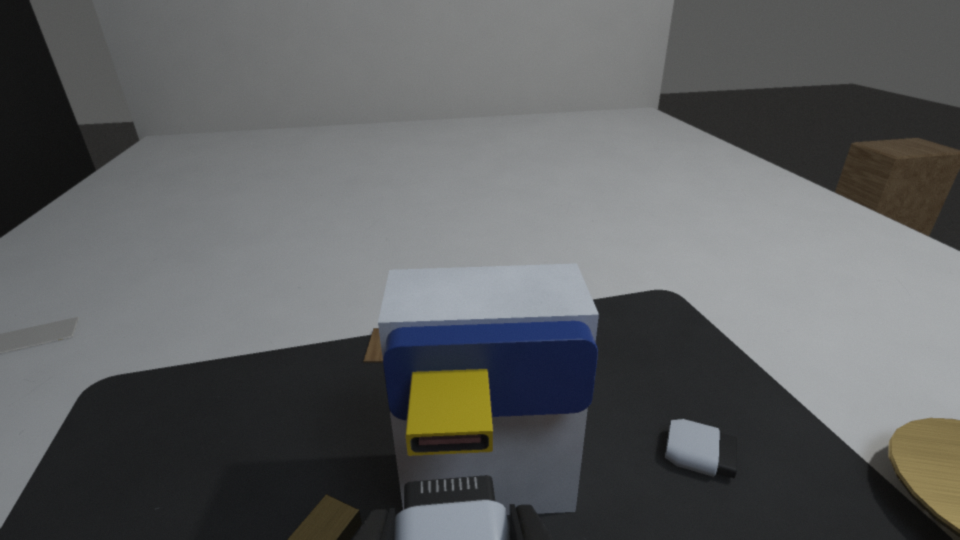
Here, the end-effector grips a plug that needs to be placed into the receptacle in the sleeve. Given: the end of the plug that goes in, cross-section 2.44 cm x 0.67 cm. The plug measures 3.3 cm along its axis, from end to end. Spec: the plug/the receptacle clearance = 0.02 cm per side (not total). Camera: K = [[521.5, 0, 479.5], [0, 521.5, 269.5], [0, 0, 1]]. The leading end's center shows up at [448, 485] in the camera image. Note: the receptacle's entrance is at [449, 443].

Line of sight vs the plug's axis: 55.9°

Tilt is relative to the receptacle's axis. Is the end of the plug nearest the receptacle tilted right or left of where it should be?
left

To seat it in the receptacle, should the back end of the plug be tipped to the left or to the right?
left
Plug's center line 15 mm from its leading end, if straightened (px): [448, 535]

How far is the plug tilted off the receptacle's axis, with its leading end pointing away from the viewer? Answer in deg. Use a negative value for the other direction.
-4.0

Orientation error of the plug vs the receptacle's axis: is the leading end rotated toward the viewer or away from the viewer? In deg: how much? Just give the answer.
Toward, 4.0°
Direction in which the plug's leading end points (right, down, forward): [-0.10, -0.55, 0.83]
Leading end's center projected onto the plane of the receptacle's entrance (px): [449, 431]

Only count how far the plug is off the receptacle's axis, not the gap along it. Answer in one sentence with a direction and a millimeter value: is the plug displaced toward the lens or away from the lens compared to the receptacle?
It is displaced 5 mm toward the lens.

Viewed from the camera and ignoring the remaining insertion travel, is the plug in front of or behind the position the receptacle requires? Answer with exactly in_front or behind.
in_front
